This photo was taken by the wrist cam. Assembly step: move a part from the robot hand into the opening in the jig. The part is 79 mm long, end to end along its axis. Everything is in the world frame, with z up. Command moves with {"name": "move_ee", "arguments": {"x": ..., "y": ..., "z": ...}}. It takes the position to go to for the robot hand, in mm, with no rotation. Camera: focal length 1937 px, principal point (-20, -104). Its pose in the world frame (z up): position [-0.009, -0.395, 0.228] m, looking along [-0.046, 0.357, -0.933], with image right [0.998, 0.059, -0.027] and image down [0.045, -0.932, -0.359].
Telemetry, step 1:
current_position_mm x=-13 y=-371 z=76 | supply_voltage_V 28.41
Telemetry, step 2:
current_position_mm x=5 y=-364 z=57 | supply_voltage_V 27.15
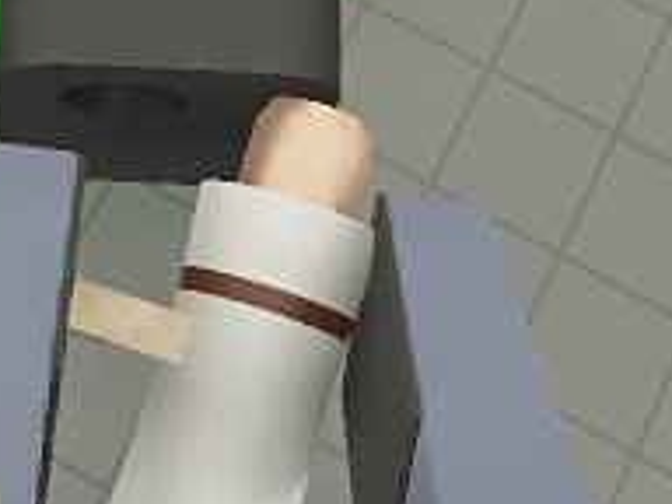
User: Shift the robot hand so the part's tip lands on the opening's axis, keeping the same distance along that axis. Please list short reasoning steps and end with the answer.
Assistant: Now at x=5 y=-364 z=57
Move by x=-17 y=0 z=-5
x: 5 - 17 = -12
y: -364 + 0 = -364
z: 57 - 5 = 52
Answer: {"name": "move_ee", "arguments": {"x": -12, "y": -364, "z": 52}}
